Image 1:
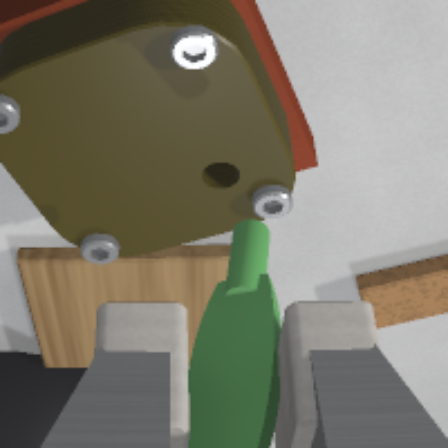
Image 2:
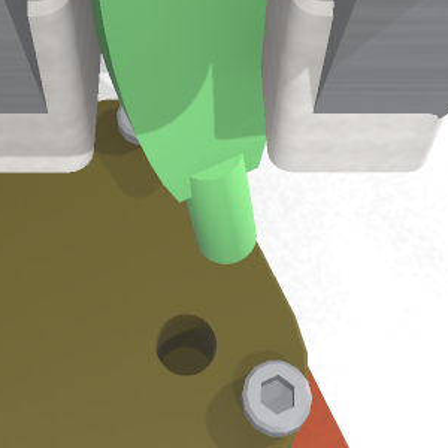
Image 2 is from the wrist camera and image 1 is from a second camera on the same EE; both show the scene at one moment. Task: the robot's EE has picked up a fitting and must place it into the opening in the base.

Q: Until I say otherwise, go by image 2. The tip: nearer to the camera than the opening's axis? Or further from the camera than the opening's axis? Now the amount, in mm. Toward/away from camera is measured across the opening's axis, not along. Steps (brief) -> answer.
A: Image 2: tip at x=226, y=238, opening at x=186, y=344
Image 1: tip at x=251, y=232, opening at x=220, y=175
Let g be the gap along the axis, d the offset away from image 2's camera, and s the offset to the right in image 2
s ≈ 3.2 mm
In image 2 it looks 8.6 mm out along the axis: 0.32 g + 0.95 d - 0.05 s = 8.6
In image 1 it looks 8.1 mm out along the axis: 0.72 g - 0.68 d + 0.11 s = 8.1
Solving: g = 14.8 mm, d = 4.2 mm
So: 4.2 mm further

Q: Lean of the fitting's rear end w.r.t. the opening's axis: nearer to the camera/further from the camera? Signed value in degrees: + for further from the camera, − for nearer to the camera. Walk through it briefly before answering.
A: If it were straight, the fitting would be seen about 25° from end-on
It's seen about 31° from end-on
Its rear end leans 31 - 25 = 6° further from the camera, so its tip points nearer to the camera
So: +6

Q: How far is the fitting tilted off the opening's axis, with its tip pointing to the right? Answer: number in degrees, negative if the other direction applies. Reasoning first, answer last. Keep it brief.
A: Tip at x=226, y=238
20 mm back along its center line: x=195, y=90
If it were straight, that would be at x=239, y=111
The difference has a component of 44.5 px to the left
At about 14.47 px/mm, that's 44.5 / 14.47 = 3.1 mm
Its rear end leans asin(3.1 / 20) = 9° that way, so its tip points to the right
So: +9
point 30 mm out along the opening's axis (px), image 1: x=229, y=340
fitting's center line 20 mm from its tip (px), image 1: x=238, y=344
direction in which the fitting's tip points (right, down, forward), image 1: [0.15, -0.66, 0.73]
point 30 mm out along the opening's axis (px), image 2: x=188, y=199
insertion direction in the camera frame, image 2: [0.00, 0.63, 0.78]
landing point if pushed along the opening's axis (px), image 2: x=220, y=302
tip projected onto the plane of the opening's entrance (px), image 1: x=245, y=156

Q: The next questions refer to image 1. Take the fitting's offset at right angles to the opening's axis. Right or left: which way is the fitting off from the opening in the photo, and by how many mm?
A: Right, 3.9 mm
